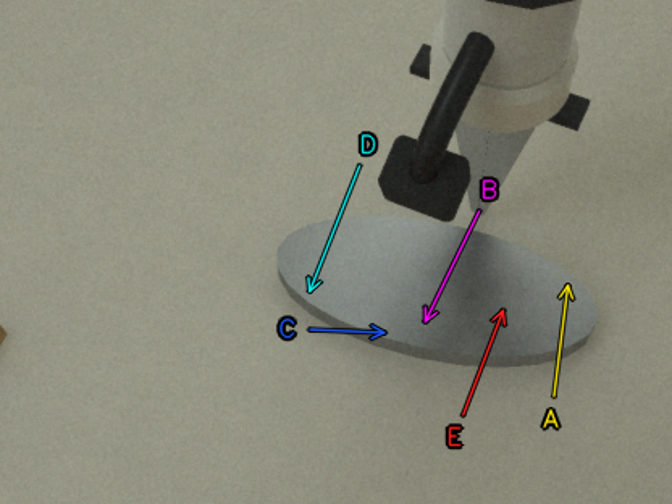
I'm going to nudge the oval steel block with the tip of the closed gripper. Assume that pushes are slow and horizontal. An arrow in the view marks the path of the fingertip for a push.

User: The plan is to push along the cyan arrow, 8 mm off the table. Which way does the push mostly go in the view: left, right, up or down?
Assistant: down

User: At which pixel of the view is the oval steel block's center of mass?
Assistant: [433, 289]

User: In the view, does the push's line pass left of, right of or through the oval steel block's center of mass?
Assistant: Left of it

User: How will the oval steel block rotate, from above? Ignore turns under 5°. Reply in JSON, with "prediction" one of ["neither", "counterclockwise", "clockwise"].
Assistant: {"prediction": "counterclockwise"}
